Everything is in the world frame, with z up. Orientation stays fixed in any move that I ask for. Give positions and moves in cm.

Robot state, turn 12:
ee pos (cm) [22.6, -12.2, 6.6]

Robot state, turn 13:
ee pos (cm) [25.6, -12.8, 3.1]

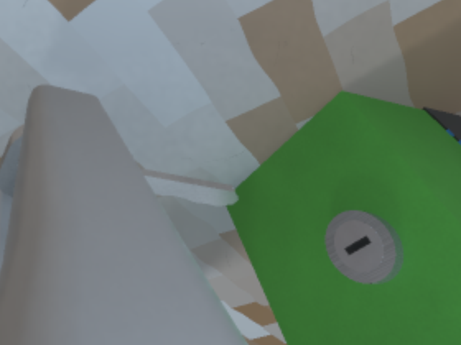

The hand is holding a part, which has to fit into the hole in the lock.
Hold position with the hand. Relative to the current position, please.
[0.0, 0.0, 0.0]
